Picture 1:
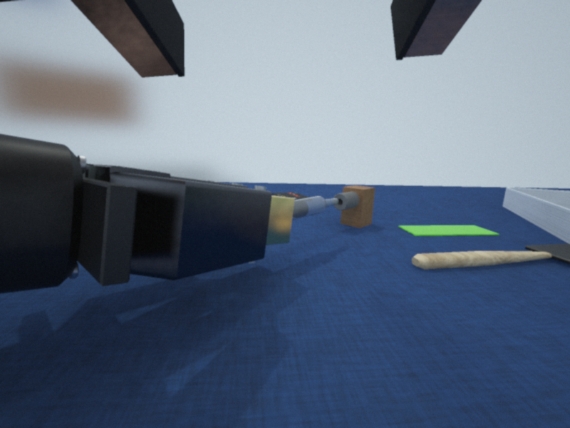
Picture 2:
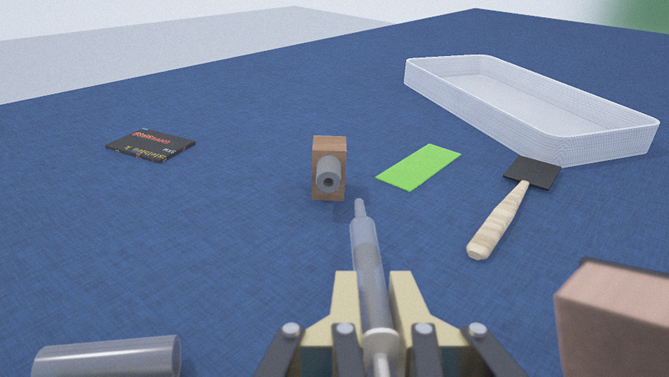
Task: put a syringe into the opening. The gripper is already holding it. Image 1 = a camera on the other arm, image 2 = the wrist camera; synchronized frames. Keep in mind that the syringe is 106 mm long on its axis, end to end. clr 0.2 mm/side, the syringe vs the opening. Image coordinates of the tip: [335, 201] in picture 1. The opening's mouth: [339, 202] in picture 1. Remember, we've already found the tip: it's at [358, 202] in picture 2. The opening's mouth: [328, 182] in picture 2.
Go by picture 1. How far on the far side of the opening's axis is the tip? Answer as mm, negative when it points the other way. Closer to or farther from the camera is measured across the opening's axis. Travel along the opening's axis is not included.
-16.2

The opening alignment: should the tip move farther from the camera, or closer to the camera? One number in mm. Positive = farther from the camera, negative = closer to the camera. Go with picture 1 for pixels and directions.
16.2
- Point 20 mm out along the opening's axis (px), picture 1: [325, 204]
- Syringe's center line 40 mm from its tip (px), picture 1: [301, 208]
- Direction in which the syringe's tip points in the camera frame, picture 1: [0.67, -0.14, 0.73]
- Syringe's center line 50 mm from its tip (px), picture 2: [368, 269]
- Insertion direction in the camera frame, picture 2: [0.00, -0.50, 0.86]
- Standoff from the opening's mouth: 29.3 mm
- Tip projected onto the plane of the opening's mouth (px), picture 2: [356, 173]
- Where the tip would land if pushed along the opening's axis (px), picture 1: [356, 197]

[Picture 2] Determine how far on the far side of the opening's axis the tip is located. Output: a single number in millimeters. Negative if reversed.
-5.0

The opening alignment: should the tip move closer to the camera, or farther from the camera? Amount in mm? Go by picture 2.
Farther, 5.0 mm
